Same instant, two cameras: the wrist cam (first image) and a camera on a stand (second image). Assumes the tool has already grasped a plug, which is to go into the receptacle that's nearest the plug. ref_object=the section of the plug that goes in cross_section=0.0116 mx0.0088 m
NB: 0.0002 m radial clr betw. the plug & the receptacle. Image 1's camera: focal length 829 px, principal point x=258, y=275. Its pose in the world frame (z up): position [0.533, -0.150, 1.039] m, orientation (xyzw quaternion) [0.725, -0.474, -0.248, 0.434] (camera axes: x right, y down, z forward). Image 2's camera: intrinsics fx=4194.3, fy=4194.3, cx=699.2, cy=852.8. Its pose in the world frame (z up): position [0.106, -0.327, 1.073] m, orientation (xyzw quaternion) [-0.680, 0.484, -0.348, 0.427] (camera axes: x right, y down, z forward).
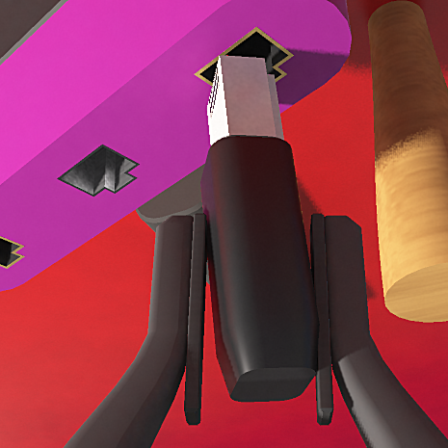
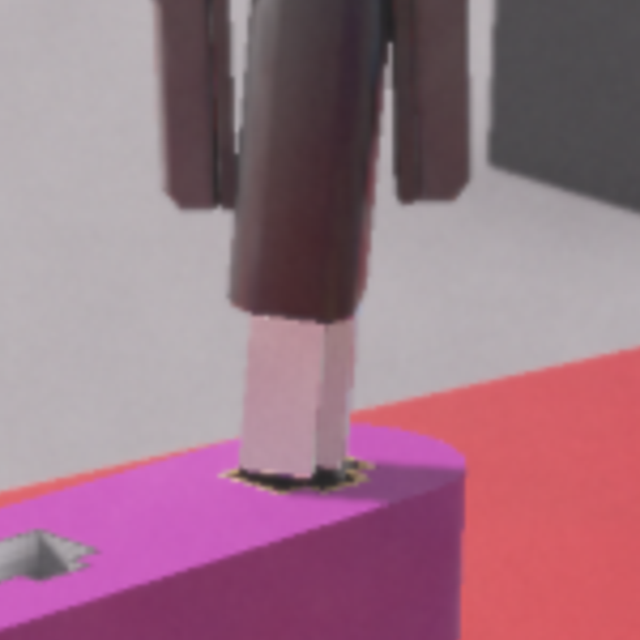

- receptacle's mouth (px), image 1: x=243, y=64
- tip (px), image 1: x=234, y=82
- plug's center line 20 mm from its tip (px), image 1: x=248, y=193
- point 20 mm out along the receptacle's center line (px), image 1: x=249, y=172
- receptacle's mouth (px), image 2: x=298, y=470
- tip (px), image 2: x=283, y=454
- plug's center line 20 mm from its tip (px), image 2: x=301, y=244
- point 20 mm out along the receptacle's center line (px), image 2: x=302, y=259
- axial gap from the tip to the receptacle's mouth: 2.1 mm
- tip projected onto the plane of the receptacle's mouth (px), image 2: x=283, y=475
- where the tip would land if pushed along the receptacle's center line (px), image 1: x=234, y=72
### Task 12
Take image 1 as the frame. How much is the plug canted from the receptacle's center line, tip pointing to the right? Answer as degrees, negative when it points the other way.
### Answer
-3
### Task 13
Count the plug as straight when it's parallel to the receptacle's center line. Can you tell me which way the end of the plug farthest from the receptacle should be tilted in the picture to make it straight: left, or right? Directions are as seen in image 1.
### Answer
Left
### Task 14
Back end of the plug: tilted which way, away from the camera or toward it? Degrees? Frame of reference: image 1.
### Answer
Away from the camera, 2°
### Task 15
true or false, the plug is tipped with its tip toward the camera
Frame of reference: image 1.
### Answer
true
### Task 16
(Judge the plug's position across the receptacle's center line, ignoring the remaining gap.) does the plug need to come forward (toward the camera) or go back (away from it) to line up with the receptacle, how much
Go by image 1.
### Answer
forward, 1.5 mm
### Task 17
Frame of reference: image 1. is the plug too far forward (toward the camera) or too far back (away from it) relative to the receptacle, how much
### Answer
too far back, 1.5 mm
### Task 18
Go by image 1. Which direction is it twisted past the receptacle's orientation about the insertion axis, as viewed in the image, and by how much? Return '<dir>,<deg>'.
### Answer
counterclockwise,35
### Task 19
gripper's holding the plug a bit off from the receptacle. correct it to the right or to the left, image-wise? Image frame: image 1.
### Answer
to the right
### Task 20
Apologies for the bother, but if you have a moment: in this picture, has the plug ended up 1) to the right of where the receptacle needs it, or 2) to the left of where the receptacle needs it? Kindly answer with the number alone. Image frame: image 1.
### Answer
2
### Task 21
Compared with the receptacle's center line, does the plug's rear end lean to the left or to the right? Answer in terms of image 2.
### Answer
right
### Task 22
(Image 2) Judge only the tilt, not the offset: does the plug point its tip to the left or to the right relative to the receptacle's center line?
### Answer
left
